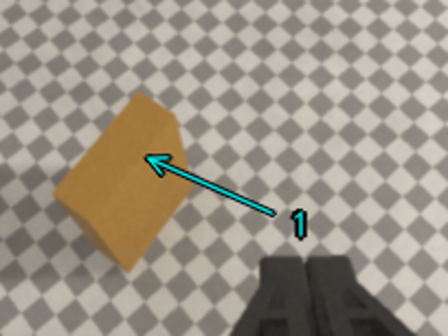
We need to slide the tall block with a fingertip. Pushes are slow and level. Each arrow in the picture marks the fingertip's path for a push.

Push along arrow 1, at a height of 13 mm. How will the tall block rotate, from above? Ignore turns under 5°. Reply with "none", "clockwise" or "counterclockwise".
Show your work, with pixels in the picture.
The push goes from (272, 213) to (148, 158).
In the picture, it goes mostly left.
The center of mass is at (133, 189). Projected to the push's height, it's at (143, 210).
The push's line passes above the center of mass.
Pushing left, above the center of mass, turns it counterclockwise.
Answer: counterclockwise
